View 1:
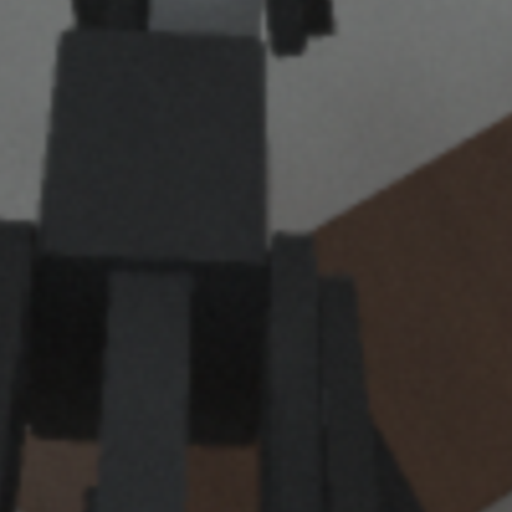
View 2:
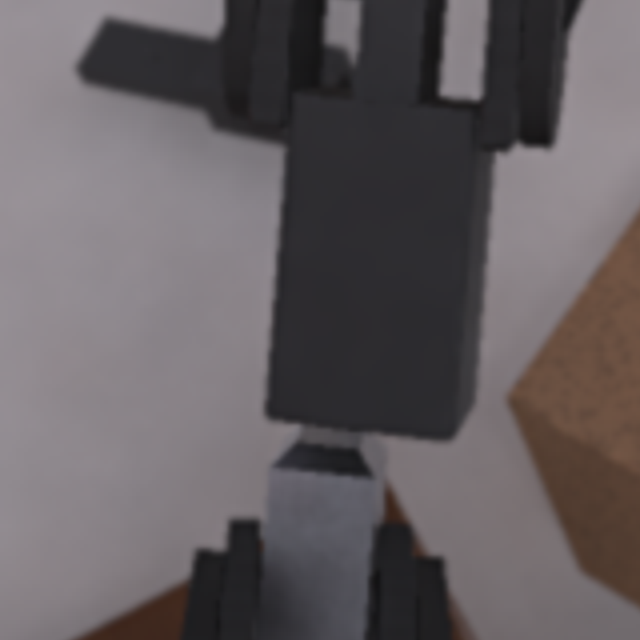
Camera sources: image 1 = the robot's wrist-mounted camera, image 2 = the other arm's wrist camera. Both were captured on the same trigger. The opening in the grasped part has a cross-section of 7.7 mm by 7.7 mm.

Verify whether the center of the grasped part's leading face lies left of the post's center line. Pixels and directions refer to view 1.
yes
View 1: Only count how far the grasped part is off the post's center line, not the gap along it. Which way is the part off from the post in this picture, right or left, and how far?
Left, 3.0 mm
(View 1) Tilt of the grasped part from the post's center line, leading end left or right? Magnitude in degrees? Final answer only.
0°
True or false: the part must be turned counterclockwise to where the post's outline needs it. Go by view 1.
True
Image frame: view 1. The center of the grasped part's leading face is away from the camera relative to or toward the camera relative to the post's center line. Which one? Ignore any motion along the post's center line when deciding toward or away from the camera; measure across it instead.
toward
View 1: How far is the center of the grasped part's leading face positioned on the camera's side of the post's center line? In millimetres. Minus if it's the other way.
1.4
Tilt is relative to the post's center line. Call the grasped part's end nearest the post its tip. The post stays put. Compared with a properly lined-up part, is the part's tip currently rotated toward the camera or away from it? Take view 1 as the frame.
The tip is rotated 4° toward the camera.
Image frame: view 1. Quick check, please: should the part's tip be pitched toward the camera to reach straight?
No
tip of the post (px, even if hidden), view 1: (205, 114)
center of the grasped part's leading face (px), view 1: (158, 115)
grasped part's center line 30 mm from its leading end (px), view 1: (141, 460)
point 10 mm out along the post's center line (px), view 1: (202, 203)
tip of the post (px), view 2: (331, 435)
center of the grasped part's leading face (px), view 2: (373, 412)
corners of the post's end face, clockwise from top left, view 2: (305, 423), (366, 430), (358, 448), (295, 441)
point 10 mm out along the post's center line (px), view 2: (342, 295)
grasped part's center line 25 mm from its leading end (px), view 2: (401, 53)
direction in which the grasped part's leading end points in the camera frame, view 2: [-0.08, 1.00, -0.01]
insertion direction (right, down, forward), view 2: [-0.07, 1.00, 0.06]
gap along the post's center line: 2.4 mm
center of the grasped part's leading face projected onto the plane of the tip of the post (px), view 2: (370, 446)
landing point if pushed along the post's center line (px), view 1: (159, 94)
